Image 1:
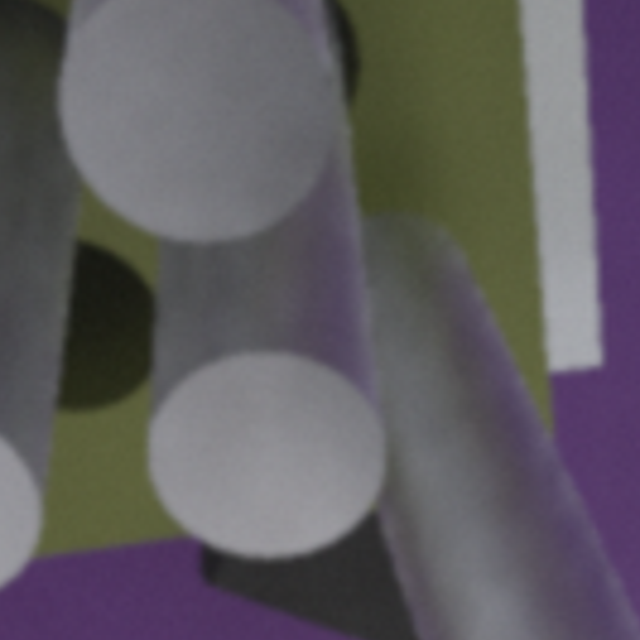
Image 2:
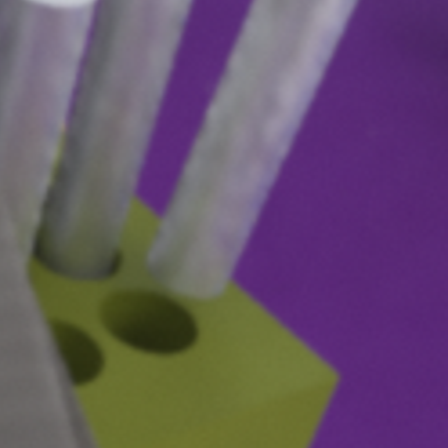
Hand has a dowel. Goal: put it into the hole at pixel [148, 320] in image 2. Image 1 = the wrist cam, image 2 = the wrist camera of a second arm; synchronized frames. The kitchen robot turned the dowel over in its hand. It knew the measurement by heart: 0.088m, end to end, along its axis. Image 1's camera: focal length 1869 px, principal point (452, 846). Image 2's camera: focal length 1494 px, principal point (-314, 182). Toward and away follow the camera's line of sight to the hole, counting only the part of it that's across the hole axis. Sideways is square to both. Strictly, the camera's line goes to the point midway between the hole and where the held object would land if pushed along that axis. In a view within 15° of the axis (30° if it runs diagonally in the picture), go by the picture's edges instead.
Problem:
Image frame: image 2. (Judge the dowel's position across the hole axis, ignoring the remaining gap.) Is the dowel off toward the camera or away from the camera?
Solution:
away from the camera

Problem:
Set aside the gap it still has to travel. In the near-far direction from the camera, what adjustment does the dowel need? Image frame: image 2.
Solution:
Move it nearer the camera.

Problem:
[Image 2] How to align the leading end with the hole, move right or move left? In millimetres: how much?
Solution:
Left, 3.1 mm

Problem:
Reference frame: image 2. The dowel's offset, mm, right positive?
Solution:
3.1 mm

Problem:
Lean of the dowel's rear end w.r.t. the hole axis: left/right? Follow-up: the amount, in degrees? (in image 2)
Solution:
Right, 4°

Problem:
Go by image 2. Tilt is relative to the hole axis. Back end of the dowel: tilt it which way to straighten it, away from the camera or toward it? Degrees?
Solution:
Toward the camera, 5°

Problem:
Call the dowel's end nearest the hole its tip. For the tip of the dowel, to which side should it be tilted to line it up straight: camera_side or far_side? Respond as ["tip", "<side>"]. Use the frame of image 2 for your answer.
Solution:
["tip", "far_side"]
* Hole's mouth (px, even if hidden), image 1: (295, 295)
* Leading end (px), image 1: (390, 290)
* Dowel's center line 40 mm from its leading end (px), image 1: (500, 566)
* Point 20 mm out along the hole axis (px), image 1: (303, 421)
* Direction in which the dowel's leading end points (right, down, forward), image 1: [-0.21, -0.67, 0.72]
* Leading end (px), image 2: (184, 273)
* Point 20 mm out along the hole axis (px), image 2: (179, 225)
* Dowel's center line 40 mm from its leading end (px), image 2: (276, 62)
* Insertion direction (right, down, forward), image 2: [-0.07, 0.80, 0.59]
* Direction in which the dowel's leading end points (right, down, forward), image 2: [-0.17, 0.83, 0.54]
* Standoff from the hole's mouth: 5.9 mm
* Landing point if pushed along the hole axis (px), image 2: (175, 300)
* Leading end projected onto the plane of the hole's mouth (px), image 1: (385, 256)

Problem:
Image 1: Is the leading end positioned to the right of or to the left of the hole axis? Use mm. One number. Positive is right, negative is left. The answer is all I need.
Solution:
+7.8

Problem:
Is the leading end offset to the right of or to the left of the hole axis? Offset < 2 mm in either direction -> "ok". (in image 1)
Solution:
Right
